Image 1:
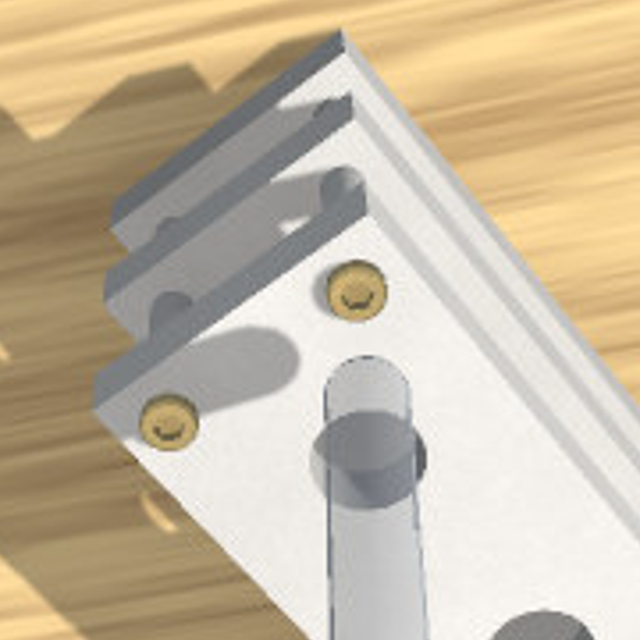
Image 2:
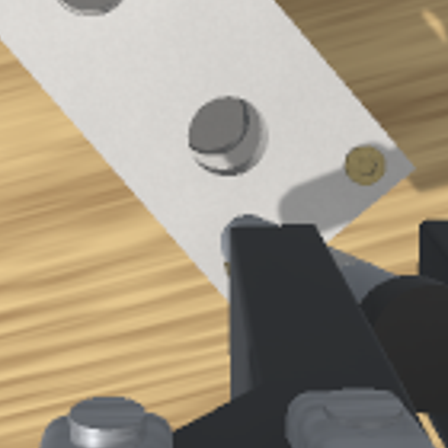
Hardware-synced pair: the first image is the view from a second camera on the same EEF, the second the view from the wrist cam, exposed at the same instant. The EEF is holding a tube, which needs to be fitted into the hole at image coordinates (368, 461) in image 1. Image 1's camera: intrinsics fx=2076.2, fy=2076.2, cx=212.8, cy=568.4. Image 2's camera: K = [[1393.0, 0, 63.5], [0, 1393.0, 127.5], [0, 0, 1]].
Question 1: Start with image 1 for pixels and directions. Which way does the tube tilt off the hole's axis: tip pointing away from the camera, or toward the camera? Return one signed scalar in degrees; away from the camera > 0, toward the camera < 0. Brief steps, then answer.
If it were straight, the tube would be seen about 30° from end-on
It's seen about 36° from end-on
Its tail end leans 36 - 30 = 6° away from the camera, so its tip points toward the camera
Answer: -6

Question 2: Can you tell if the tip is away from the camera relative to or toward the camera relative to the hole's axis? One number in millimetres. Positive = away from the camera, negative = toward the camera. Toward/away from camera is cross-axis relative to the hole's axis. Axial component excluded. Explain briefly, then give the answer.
Tip at (366, 387), hole at (368, 461)
Gap along the axis ≈ 10.0 mm
Pushed straight in, it lands at (360, 337)
Its miss has a component of 123.4 px toward the camera
Scale that way ≈ 8.71 px/mm
Offset = 123.4 / 8.71 = 14.2 mm
Answer: -14.2
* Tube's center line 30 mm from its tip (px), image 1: (377, 598)
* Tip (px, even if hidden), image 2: (247, 242)
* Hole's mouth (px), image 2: (228, 136)
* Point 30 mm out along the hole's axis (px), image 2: (253, 164)
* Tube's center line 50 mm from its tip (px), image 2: (314, 281)
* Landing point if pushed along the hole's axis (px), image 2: (239, 229)

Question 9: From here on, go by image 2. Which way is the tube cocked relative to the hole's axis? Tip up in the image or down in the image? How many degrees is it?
Down, 6°

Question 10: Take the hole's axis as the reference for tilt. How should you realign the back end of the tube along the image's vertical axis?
Tilt it down
